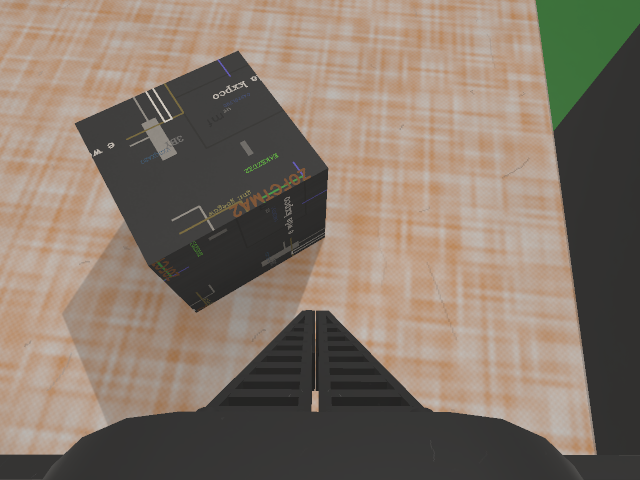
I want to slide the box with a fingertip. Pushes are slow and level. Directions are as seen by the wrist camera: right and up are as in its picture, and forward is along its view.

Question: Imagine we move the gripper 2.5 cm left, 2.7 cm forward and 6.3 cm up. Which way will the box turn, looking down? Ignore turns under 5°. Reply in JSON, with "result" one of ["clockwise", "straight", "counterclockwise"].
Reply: {"result": "counterclockwise"}

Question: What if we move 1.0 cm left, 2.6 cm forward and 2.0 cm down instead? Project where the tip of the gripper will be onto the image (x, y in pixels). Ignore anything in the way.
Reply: [288, 368]
